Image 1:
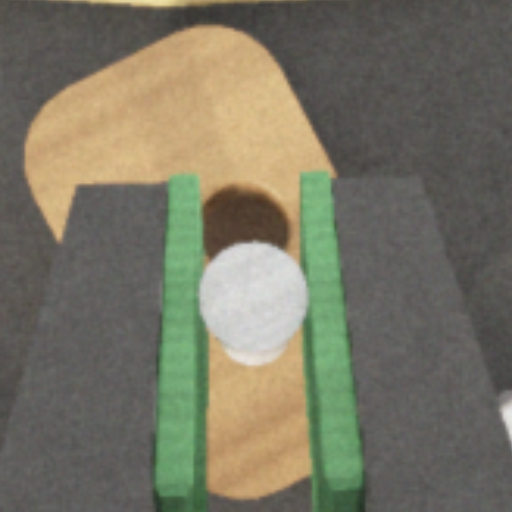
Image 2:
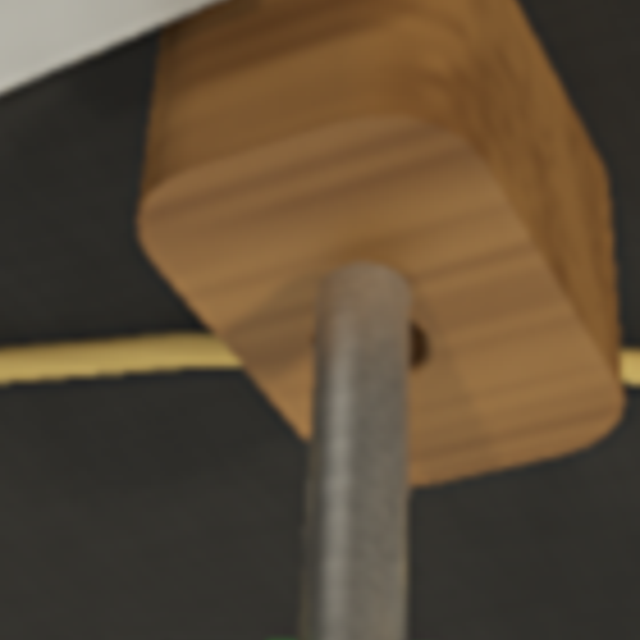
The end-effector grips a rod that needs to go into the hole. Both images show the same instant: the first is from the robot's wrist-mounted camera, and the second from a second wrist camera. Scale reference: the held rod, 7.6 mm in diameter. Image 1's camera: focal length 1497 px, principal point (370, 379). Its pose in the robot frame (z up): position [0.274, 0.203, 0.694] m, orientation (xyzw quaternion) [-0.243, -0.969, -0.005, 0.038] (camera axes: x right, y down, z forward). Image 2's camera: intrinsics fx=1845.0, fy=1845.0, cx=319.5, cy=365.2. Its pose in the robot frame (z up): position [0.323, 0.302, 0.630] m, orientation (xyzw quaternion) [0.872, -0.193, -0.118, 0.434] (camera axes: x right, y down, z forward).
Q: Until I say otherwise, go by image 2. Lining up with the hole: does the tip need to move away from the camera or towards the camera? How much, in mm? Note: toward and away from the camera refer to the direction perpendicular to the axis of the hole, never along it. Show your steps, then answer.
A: Tip at (363, 293), hole at (371, 349)
Gap along the axis ≈ 2.6 mm
Pushed straight in, it lands at (364, 268)
Its miss has a component of 80.2 px towards the camera
Scale that way ≈ 7.31 px/mm
Offset = 80.2 / 7.31 = 11.0 mm
Answer: away, 11.0 mm
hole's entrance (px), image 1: (243, 228)
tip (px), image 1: (254, 329)
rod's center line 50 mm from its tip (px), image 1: (253, 299)
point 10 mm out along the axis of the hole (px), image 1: (242, 217)
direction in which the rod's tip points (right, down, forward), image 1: [-0.08, 0.01, 1.00]
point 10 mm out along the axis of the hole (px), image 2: (368, 444)
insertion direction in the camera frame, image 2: [0.04, -0.80, 0.59]
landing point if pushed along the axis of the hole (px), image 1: (254, 330)
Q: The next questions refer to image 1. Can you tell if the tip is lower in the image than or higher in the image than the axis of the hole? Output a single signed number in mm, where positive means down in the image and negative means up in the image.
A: 10.9
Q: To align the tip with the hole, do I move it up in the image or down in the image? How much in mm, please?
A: up, 10.9 mm
